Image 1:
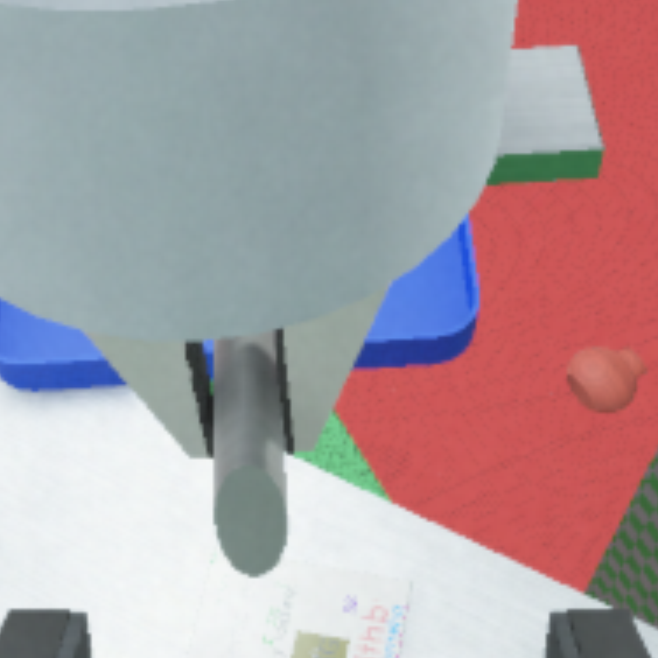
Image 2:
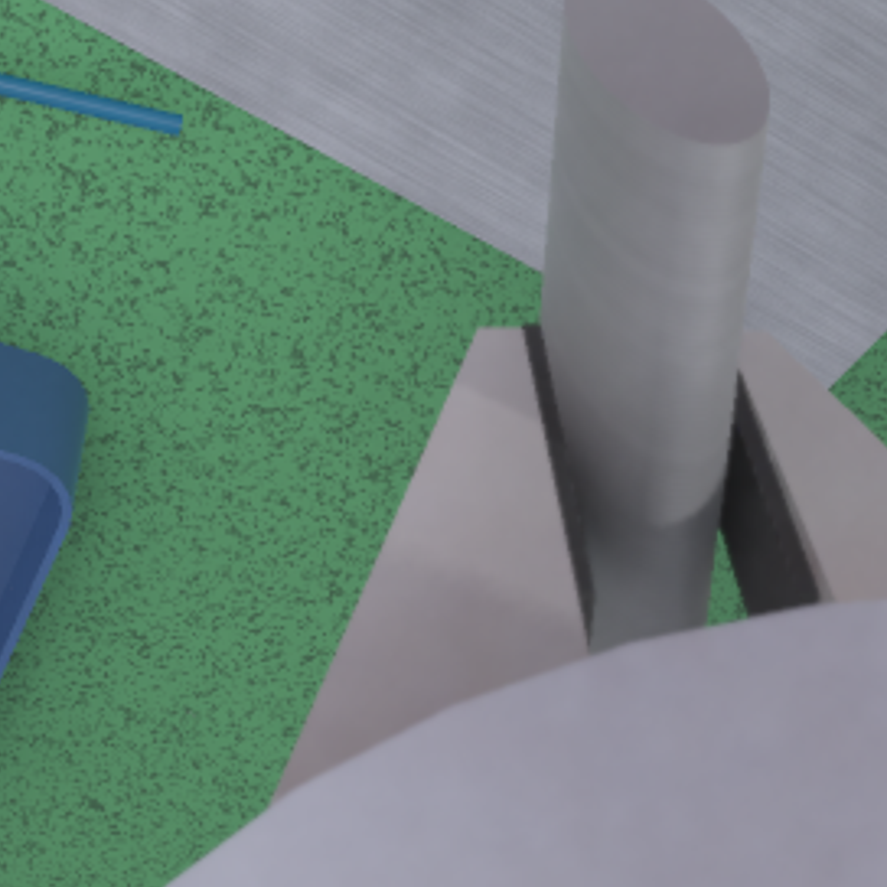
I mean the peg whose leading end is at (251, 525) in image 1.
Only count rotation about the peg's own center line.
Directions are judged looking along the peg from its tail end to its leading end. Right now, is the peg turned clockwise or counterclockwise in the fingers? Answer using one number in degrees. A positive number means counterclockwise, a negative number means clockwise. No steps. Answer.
2

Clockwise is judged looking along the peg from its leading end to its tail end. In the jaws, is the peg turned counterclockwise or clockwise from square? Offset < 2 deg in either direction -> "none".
clockwise

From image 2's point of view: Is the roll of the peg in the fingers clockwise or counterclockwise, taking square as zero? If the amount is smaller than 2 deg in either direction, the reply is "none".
counterclockwise

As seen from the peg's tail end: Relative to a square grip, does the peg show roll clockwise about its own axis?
no

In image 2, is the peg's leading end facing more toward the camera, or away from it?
away
